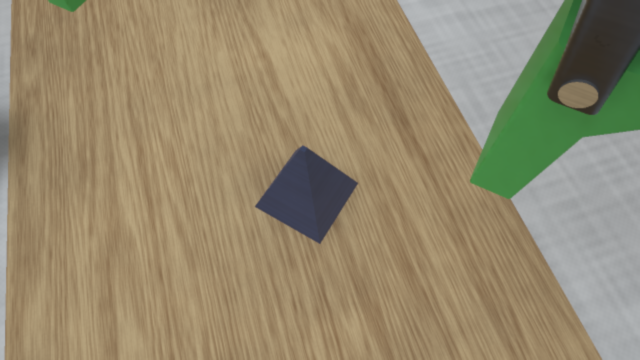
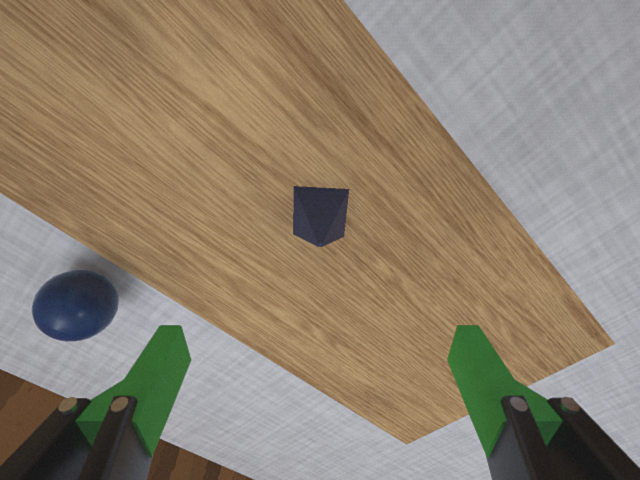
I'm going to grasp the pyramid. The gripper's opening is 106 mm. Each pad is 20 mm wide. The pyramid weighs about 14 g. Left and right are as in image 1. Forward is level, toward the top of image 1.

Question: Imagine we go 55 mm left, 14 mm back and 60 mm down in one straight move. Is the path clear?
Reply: Yes
